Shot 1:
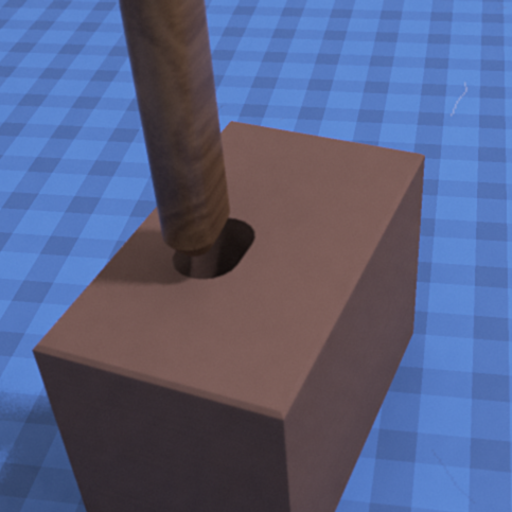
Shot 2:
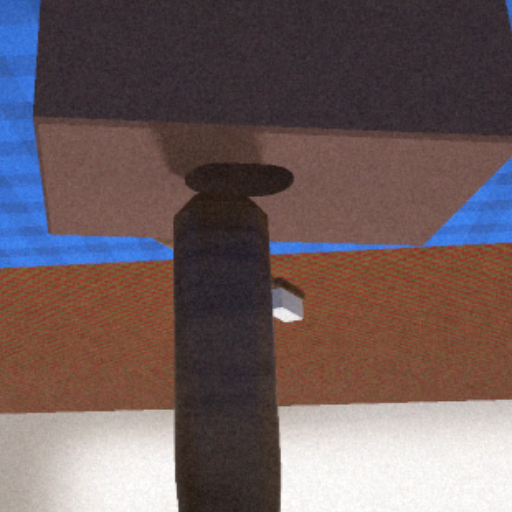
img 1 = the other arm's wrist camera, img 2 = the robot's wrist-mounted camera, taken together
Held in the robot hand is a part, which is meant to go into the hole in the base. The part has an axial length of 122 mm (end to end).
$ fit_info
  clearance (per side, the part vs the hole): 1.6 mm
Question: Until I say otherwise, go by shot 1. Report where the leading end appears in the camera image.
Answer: (199,240)

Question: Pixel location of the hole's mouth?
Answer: (214,247)

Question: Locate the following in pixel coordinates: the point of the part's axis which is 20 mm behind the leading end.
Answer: (185,149)

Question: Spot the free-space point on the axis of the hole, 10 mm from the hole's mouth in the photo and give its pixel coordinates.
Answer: (208,205)

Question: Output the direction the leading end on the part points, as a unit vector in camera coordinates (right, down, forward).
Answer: [0.05, 0.74, 0.67]

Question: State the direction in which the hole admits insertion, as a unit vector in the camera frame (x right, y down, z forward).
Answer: [0.04, 0.74, 0.67]

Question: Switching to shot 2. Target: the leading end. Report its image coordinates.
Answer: (220,198)

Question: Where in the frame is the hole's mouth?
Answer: (239,180)

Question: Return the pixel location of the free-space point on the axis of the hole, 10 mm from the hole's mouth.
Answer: (241,230)

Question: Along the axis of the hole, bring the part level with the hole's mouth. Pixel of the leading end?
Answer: (219,177)

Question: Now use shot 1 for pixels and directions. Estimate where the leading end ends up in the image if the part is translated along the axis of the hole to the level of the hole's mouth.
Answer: (202,257)

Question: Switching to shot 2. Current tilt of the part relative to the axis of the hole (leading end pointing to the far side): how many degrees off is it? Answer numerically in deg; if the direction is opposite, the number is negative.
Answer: 1

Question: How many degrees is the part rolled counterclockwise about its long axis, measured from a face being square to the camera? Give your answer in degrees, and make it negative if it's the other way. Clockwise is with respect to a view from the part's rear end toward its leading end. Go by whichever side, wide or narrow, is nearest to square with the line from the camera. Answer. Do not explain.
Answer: -4

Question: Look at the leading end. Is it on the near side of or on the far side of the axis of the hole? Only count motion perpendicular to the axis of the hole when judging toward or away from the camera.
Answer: near side

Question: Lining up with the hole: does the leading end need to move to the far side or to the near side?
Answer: far side

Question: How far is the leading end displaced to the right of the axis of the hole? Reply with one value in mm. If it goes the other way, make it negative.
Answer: -3.6

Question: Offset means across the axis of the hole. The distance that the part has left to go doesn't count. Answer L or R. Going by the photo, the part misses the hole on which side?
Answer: L

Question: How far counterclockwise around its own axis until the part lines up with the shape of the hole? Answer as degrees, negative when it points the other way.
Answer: -4
